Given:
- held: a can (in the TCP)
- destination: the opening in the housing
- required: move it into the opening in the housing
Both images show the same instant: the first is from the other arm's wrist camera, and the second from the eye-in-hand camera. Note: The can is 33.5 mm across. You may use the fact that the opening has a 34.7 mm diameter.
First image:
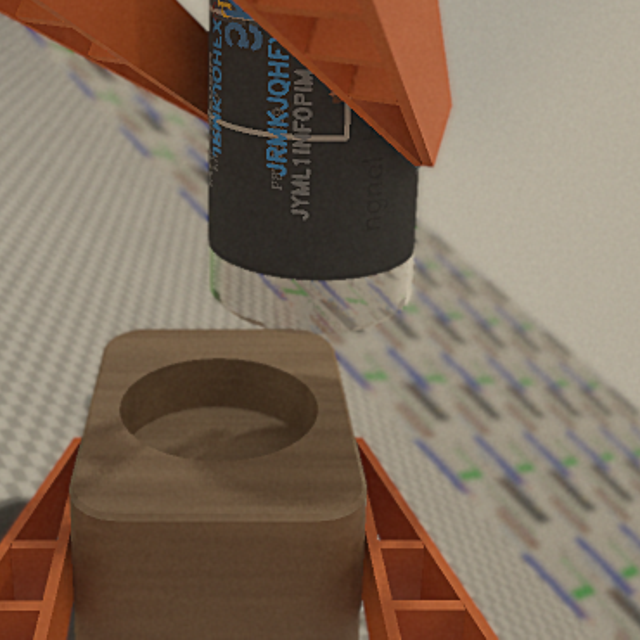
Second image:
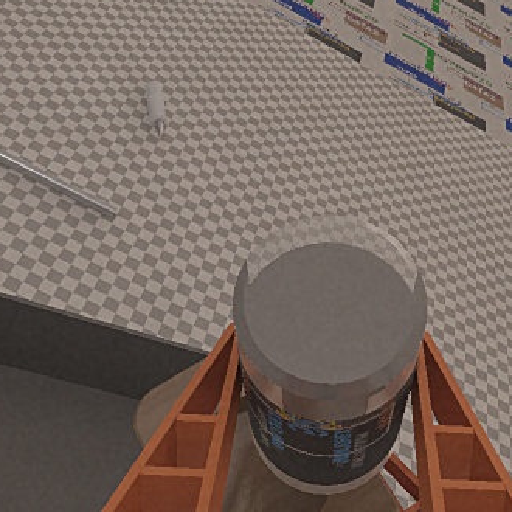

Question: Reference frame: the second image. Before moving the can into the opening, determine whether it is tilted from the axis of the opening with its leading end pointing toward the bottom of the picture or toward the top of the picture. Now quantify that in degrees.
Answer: 0 degrees

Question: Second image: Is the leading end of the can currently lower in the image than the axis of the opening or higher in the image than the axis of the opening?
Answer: Higher

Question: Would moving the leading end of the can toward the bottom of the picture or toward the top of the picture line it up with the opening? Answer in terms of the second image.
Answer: Down

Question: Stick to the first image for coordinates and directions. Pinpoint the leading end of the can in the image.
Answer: (309, 295)

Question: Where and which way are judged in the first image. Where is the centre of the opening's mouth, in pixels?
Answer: (218, 404)

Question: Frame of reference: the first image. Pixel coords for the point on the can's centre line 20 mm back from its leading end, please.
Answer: (312, 179)

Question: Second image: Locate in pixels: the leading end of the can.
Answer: (325, 416)

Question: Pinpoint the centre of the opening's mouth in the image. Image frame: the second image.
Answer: (262, 464)

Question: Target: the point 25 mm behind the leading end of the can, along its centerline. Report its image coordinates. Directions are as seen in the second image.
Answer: (327, 378)

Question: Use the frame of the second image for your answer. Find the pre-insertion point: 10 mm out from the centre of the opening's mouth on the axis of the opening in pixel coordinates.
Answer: (261, 452)

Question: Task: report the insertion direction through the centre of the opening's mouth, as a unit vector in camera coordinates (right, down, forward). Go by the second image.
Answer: [-0.02, 0.62, 0.78]

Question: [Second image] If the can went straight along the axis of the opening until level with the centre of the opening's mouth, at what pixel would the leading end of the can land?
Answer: (324, 445)

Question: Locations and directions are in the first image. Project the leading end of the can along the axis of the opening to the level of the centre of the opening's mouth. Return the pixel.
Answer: (305, 418)
